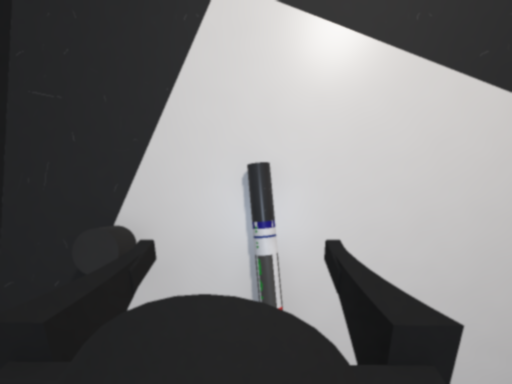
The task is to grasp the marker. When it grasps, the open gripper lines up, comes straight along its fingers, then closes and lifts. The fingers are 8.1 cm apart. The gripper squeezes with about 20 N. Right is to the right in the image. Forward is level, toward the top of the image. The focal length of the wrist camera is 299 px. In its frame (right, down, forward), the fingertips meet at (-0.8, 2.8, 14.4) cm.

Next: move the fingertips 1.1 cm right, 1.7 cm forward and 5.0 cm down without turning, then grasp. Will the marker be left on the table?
Yes.

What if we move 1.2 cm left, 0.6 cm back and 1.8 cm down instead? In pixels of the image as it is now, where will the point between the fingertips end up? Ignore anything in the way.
(220, 255)

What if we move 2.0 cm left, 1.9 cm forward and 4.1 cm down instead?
(212, 209)

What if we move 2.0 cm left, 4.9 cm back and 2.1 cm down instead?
(205, 333)

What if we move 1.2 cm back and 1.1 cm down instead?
(241, 270)
